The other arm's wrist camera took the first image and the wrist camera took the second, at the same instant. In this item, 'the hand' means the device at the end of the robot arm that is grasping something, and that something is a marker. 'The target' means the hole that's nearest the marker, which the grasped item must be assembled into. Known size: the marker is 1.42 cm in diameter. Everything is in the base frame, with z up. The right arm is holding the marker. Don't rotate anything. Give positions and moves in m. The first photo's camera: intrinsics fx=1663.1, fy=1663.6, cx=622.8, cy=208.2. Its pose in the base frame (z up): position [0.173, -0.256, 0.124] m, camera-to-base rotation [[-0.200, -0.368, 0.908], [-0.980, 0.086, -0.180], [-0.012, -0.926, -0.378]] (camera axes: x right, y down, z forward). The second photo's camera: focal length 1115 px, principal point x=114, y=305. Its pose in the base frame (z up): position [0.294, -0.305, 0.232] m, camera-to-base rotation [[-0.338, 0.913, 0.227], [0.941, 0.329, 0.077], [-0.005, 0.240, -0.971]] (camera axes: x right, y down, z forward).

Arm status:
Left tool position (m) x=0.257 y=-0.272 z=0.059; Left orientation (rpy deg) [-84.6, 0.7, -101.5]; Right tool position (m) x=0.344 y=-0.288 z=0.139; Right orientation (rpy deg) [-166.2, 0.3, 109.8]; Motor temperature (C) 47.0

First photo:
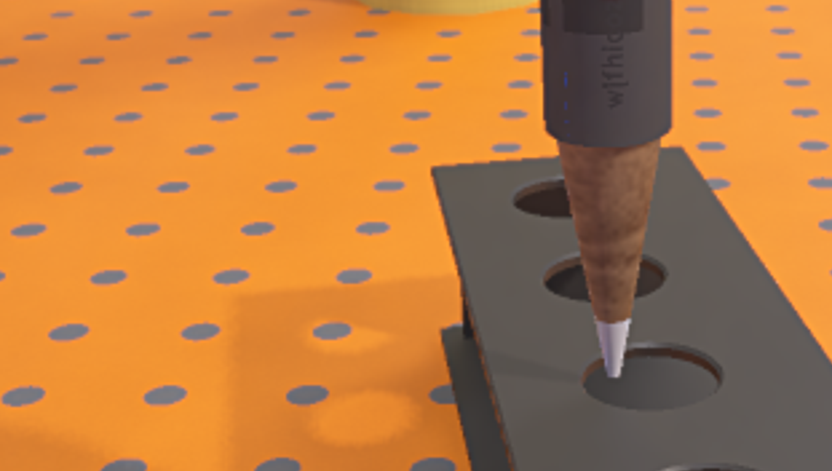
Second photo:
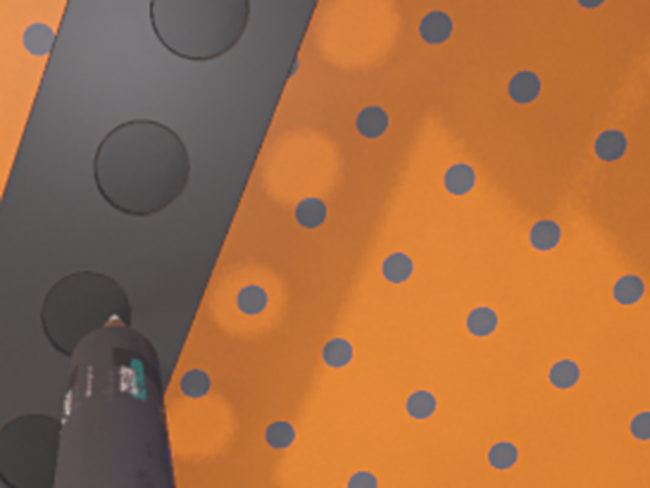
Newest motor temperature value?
47.0 C

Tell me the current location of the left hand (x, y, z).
x=0.257 y=-0.272 z=0.059

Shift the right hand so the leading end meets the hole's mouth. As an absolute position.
x=0.346 y=-0.293 z=0.138
